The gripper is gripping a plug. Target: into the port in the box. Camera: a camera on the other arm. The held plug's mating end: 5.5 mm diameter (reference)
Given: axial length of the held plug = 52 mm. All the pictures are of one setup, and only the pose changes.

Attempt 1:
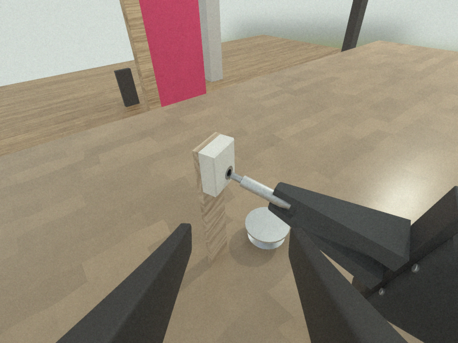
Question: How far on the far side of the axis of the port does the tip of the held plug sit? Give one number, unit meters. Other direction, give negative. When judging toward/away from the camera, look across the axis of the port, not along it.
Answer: 0.0036
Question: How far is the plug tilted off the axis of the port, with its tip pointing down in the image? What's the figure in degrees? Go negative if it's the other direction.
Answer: -7.3
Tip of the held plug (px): [230, 174]
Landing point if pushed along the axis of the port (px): [230, 174]
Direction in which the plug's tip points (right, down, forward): [-0.85, -0.43, 0.31]

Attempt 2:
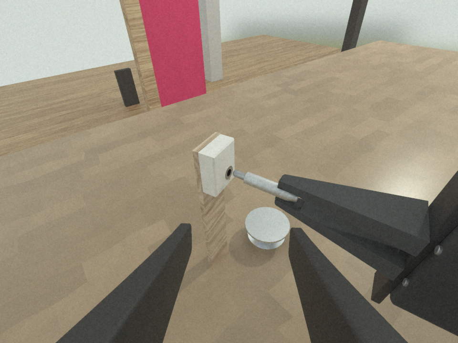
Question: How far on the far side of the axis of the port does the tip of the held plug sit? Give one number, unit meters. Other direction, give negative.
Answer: 0.0012
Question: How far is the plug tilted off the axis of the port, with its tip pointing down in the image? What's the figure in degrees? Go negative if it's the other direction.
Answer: -2.2
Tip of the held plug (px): [234, 172]
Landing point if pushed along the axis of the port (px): [230, 171]
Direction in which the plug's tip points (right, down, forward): [-0.86, -0.34, 0.38]

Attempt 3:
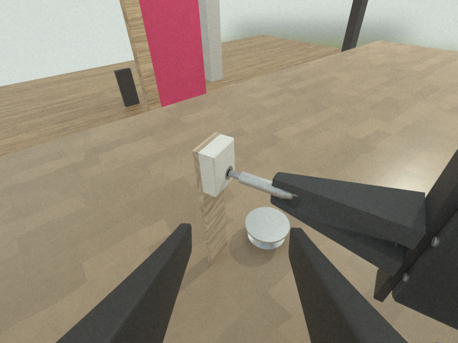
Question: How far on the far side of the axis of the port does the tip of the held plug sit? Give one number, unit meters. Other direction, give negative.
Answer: 0.0000
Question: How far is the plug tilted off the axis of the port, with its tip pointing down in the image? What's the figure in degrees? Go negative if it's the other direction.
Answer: 0.0
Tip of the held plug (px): [229, 172]
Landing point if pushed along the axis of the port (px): [229, 172]
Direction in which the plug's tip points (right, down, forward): [-0.86, -0.30, 0.42]

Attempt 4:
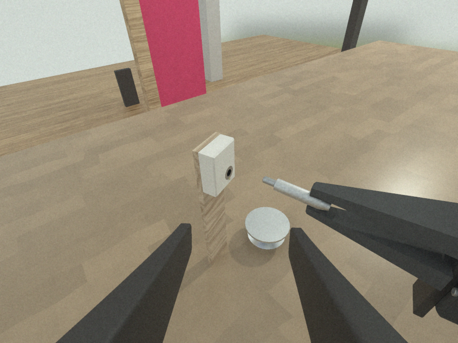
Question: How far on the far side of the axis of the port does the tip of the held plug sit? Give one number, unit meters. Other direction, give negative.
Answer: 0.0096
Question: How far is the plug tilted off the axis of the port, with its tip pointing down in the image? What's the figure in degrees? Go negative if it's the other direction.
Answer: -3.8
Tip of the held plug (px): [263, 178]
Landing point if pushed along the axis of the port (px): [235, 169]
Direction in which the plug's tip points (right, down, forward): [-0.83, -0.36, 0.43]

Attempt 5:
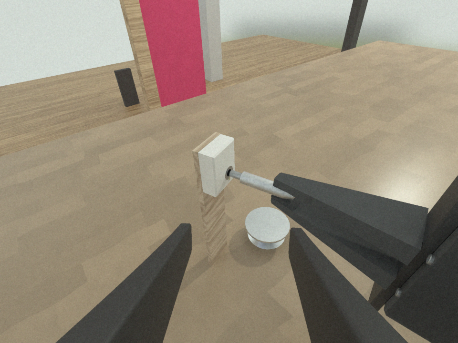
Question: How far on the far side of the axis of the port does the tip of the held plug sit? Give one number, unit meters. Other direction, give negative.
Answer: 0.0001
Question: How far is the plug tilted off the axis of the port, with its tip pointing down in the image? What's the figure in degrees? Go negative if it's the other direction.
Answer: 0.0
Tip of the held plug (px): [230, 172]
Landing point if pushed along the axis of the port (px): [229, 172]
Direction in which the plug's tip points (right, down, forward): [-0.86, -0.30, 0.41]

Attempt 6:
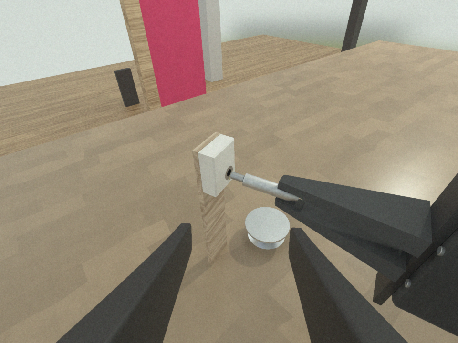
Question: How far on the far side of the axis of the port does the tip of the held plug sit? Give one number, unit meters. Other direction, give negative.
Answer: -0.0062
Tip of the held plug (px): [230, 174]
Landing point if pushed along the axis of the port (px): [225, 172]
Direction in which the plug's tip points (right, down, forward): [-0.92, -0.31, 0.23]

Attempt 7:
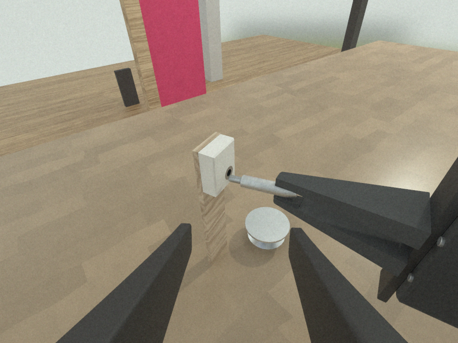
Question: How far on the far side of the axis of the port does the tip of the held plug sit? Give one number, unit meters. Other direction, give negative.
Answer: -0.0018
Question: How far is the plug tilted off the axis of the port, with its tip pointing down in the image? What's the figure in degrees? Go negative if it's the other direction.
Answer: 6.9
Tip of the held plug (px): [229, 178]
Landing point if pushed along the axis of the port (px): [226, 176]
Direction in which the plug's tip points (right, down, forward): [-0.91, -0.19, 0.36]

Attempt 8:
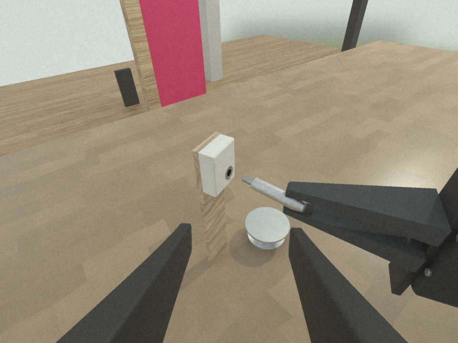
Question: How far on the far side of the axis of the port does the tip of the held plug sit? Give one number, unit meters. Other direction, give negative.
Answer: 0.0036
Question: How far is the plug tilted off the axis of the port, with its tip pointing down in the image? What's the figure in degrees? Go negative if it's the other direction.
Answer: -6.2
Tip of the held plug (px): [242, 177]
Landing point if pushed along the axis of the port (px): [230, 173]
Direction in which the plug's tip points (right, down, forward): [-0.77, -0.39, 0.51]
